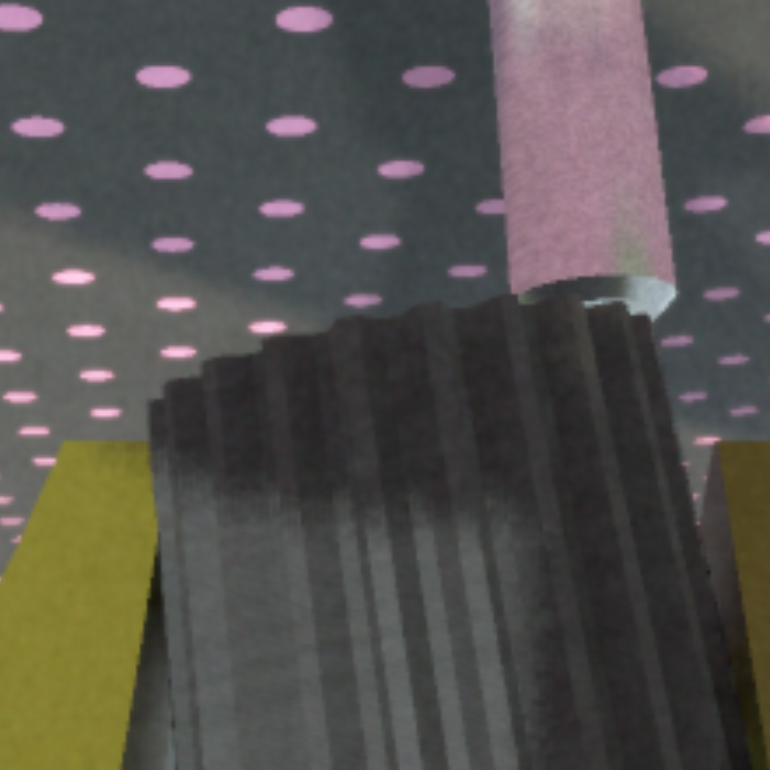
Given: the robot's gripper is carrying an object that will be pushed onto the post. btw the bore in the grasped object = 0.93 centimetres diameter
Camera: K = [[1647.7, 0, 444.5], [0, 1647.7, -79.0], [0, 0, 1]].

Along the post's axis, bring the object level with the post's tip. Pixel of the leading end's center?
x=400, y=292
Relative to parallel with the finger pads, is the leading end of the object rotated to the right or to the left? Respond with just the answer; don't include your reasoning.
left
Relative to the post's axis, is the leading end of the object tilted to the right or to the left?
left
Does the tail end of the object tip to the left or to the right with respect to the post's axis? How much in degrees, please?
6.4° right
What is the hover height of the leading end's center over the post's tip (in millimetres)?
4.2
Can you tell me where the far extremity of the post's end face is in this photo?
x=593, y=334
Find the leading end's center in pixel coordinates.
x=403, y=375
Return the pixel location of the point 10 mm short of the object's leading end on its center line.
x=437, y=591
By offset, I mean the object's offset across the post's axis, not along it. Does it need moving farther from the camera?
Yes.
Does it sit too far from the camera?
No.
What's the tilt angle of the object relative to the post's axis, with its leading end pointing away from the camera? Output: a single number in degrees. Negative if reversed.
-0.7
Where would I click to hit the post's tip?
x=595, y=317
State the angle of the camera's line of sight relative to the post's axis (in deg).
75.1
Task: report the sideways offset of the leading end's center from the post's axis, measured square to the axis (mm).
12.5
